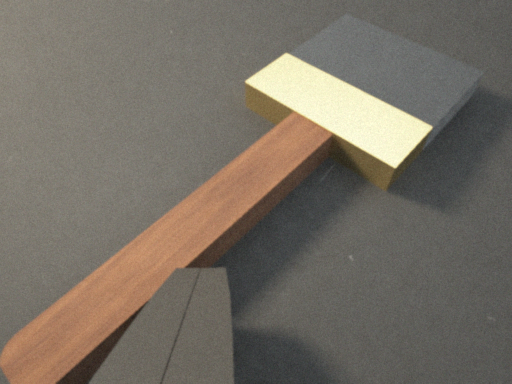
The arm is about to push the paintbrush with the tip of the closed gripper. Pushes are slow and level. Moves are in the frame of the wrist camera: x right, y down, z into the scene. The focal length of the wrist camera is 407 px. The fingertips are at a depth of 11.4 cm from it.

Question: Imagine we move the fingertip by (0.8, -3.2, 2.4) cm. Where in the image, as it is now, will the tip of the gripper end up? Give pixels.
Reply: (235, 181)

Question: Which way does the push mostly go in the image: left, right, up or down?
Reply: up

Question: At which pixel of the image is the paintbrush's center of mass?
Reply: (315, 129)

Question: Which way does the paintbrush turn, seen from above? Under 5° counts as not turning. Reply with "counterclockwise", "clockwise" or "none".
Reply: clockwise

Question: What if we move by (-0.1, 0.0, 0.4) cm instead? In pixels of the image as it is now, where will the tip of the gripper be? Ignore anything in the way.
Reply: (199, 290)

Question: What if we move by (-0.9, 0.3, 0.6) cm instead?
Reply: (176, 296)

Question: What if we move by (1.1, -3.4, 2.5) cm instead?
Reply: (244, 174)
